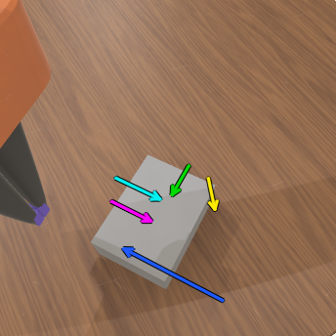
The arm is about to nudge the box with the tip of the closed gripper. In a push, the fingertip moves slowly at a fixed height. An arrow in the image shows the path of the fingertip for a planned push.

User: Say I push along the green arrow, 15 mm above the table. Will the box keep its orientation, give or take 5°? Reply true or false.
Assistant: true
